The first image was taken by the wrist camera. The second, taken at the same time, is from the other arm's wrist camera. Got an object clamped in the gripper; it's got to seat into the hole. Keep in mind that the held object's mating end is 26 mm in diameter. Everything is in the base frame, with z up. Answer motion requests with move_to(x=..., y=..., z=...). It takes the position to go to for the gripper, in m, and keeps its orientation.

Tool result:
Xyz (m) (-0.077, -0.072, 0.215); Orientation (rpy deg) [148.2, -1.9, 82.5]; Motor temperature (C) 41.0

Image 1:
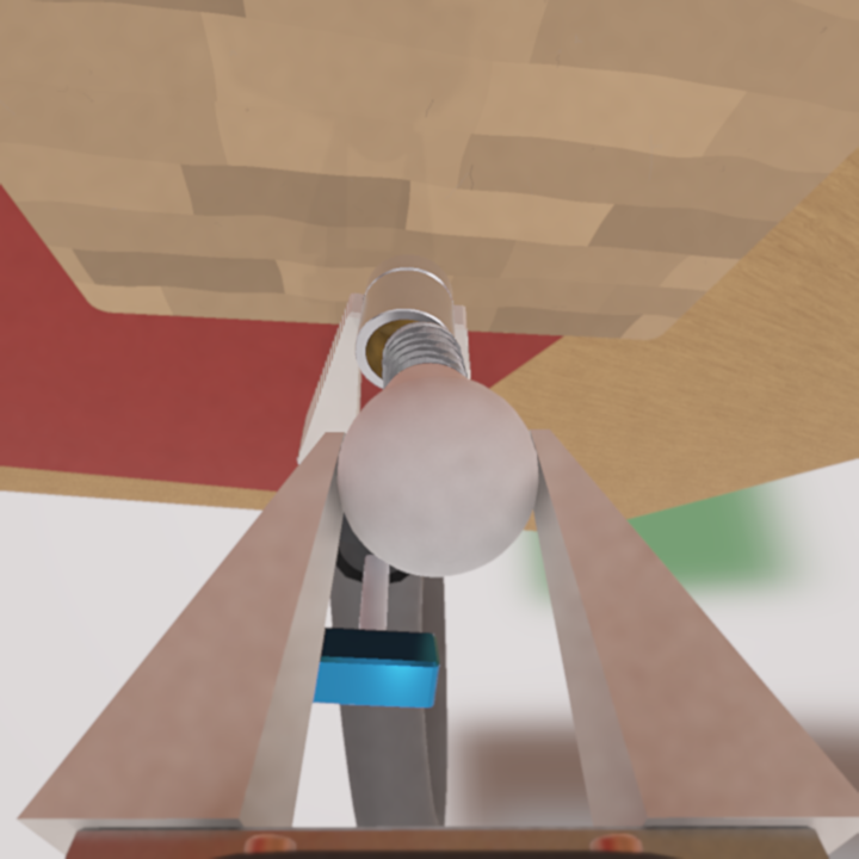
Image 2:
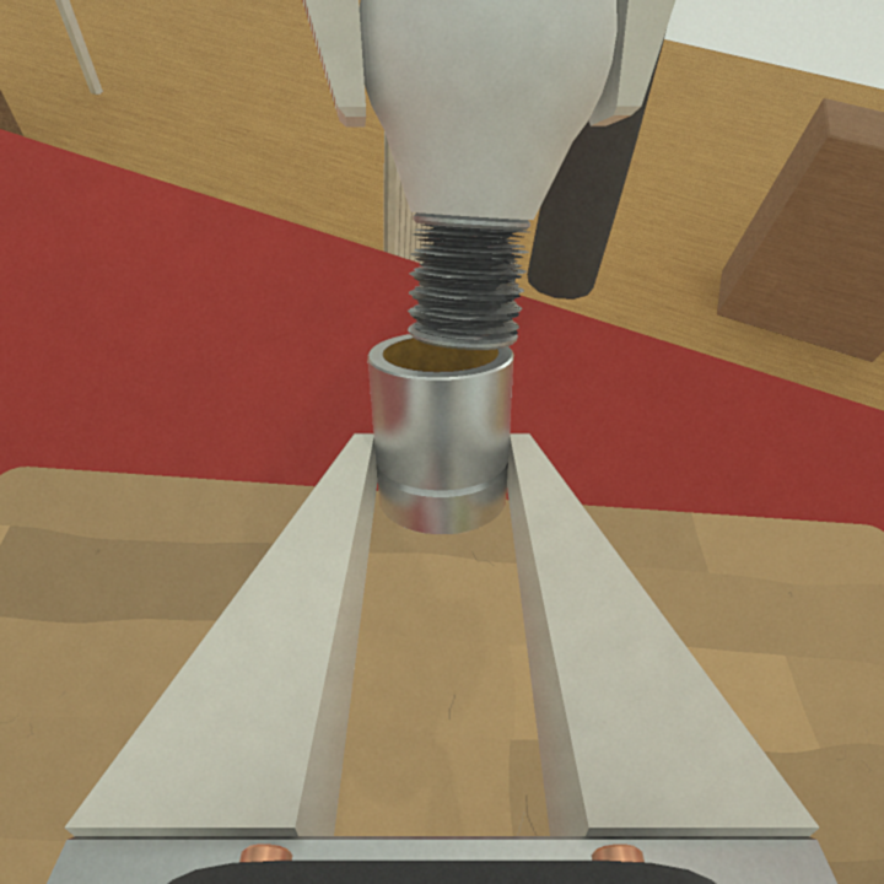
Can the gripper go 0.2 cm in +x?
move_to(x=-0.075, y=-0.072, z=0.215)

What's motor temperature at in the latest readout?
41.0 C
